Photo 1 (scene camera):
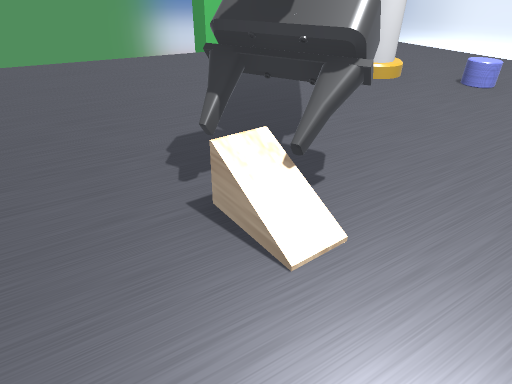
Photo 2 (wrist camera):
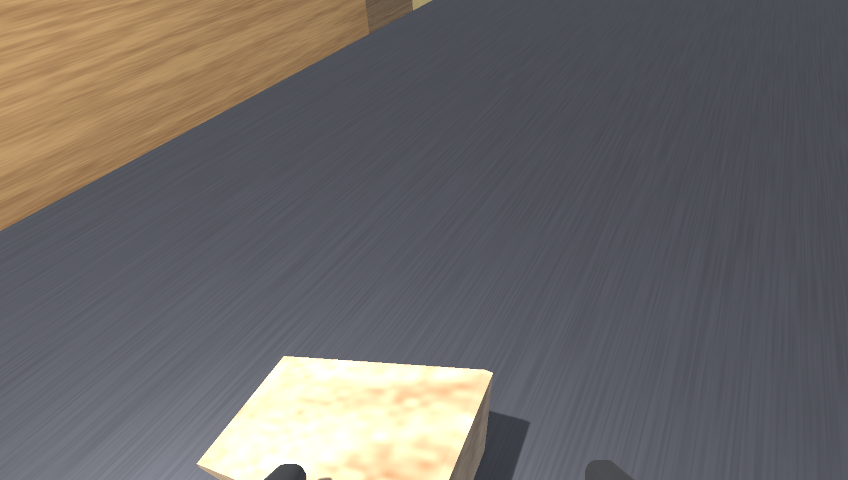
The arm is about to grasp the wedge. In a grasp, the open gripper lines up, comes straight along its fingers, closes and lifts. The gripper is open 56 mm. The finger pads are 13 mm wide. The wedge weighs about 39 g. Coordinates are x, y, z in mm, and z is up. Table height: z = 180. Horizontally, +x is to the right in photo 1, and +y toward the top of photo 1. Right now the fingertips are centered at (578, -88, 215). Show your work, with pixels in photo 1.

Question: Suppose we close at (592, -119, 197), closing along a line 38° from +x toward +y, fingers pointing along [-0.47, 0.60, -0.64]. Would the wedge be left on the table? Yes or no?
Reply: Open fingertips: (231, 210) and (309, 178)
Their height above the table: 17 mm
Way in: clear.
The fingers overlap it by 9 mm from their tips.
Width at the pads: 39 mm
Once gripped, the pads press on it head-on.
Weight: about 39 g
Center of mass: (264, 191)
The pads can hold that.
Answer: No
